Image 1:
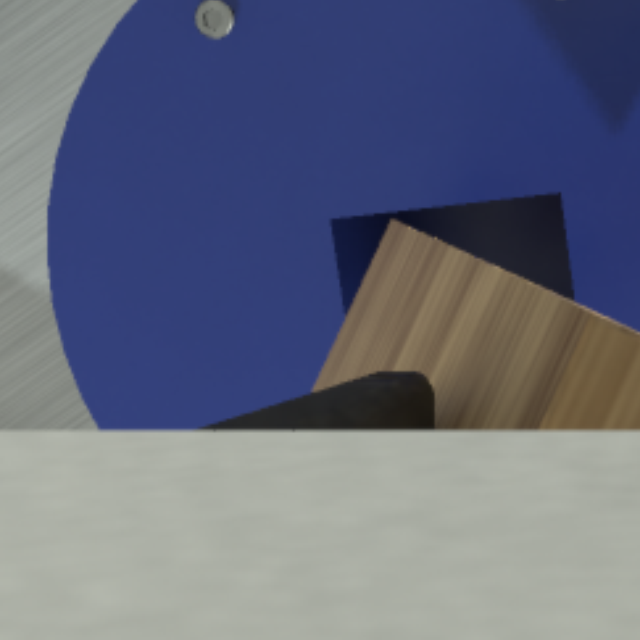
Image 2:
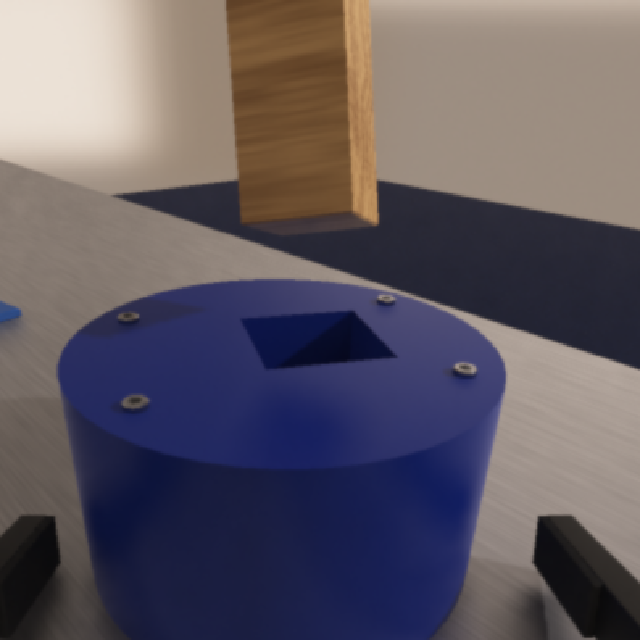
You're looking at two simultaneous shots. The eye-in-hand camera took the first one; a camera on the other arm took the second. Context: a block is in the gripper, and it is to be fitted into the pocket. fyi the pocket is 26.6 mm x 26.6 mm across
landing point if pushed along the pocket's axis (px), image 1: (468, 311)

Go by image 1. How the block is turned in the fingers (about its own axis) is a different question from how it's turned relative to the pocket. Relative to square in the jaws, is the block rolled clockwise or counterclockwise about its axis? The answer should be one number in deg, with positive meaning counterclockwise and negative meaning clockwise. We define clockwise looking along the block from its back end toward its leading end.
-26.4
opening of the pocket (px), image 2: (314, 336)

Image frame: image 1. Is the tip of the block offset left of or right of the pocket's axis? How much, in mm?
0.9 mm right
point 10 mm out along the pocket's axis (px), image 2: (316, 290)
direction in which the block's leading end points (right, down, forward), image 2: [0.06, 0.99, 0.15]

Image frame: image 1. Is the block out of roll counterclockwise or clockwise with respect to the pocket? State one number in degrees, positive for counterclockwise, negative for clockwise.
-33.3

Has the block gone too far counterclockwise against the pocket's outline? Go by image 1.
No
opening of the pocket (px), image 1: (461, 319)
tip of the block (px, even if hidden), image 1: (439, 351)
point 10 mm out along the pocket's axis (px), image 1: (448, 336)
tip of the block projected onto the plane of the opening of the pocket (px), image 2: (309, 335)
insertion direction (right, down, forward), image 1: [0.00, -0.17, 0.99]
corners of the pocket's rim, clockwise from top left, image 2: (240, 318), (353, 310), (398, 357), (265, 369)
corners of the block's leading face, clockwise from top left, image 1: (392, 223), (564, 301), (484, 475), (309, 403)
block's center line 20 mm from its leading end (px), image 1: (486, 384)
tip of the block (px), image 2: (313, 225)

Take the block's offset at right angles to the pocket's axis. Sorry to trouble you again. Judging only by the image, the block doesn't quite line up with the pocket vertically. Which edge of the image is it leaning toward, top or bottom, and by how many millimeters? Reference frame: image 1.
Top, 0.9 mm
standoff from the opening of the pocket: 22.8 mm
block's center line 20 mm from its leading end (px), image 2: (307, 116)

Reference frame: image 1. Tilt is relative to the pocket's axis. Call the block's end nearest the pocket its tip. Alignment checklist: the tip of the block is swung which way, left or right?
left

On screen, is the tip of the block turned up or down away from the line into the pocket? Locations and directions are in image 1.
down

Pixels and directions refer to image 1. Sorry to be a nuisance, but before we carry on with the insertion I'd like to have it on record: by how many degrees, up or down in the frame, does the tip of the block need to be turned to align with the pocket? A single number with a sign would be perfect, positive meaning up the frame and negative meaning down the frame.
+1.8°

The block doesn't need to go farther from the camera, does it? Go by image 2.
No, it doesn't.

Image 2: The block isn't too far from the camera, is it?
Yes, it is.
